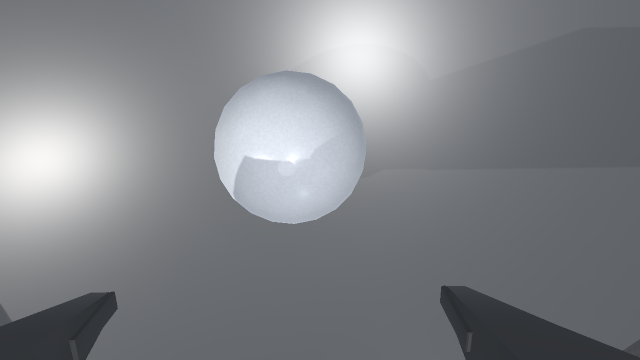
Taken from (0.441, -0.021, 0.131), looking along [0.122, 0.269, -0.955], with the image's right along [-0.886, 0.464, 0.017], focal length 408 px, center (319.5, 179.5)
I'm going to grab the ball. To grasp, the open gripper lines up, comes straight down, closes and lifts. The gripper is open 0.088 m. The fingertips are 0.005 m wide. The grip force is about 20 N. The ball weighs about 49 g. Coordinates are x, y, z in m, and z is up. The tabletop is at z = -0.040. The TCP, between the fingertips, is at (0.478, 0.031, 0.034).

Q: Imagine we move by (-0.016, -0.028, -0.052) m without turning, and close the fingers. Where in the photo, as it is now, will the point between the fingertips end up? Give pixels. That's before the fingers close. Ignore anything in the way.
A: (289, 141)

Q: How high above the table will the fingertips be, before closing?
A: 0.022 m

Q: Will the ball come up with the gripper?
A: Yes

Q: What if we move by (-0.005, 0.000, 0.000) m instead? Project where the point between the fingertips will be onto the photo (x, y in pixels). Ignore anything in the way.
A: (295, 289)

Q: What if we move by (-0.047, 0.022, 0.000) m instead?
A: (469, 285)

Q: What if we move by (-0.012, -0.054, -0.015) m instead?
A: (222, 91)

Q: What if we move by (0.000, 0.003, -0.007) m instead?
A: (287, 290)

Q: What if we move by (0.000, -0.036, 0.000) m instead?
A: (209, 187)

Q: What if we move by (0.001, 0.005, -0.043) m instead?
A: (293, 244)
